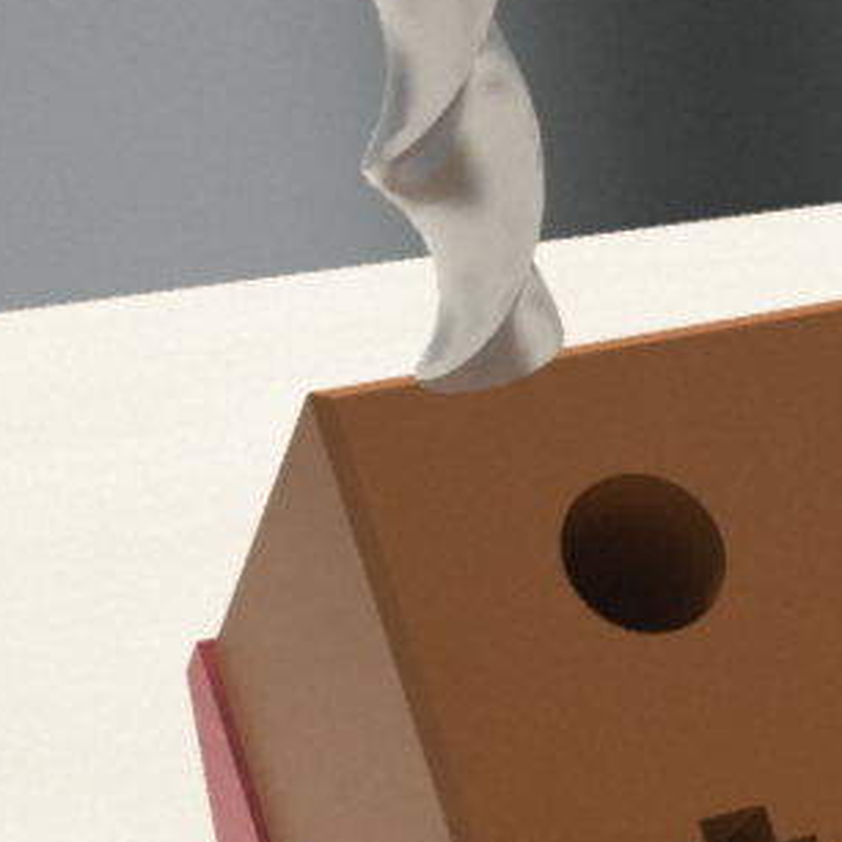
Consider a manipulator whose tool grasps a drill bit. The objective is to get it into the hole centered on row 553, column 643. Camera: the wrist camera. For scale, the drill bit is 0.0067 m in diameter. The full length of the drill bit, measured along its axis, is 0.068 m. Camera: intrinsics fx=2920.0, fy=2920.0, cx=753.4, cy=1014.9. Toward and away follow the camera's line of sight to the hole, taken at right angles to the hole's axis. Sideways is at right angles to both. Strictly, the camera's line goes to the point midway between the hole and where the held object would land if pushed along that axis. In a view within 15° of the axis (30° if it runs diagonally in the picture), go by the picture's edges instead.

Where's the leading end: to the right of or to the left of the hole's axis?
left

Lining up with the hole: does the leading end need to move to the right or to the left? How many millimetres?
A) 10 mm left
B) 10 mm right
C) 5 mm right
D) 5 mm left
B

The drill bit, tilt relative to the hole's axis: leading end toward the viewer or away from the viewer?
away

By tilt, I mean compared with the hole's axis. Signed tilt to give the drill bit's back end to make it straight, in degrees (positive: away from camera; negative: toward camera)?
+9°
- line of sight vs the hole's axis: 28 degrees

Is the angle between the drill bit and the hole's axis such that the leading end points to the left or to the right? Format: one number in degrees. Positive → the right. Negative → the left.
15
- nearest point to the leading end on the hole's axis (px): [761, 382]
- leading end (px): [489, 354]

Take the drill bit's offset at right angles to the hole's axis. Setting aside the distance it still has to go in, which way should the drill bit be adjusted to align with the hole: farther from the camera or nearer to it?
Farther
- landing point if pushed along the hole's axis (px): [402, 533]
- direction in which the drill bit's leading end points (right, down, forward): [0.00, 0.24, 0.97]
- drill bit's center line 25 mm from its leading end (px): [424, 14]
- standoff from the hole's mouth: 19 mm
